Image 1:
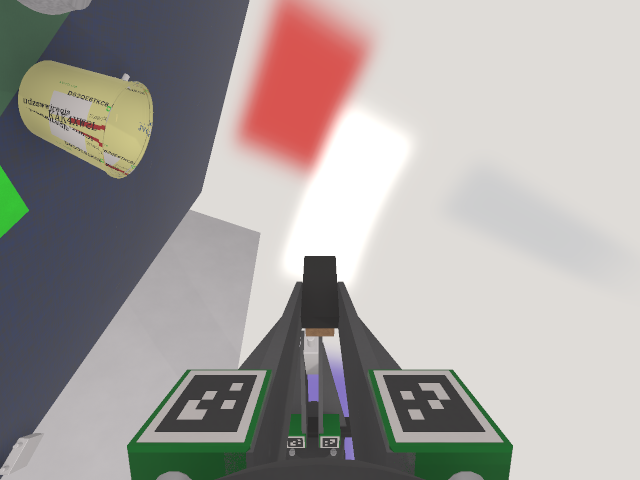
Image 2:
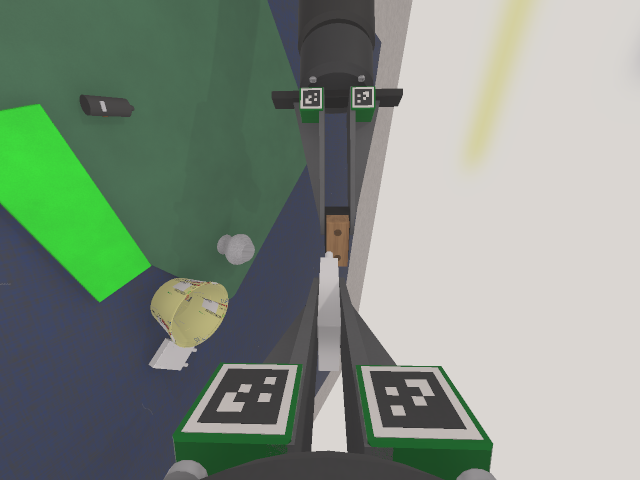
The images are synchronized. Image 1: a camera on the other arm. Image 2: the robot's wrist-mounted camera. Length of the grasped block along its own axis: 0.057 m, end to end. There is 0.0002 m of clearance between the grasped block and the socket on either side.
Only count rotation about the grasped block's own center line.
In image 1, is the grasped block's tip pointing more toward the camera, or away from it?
Toward
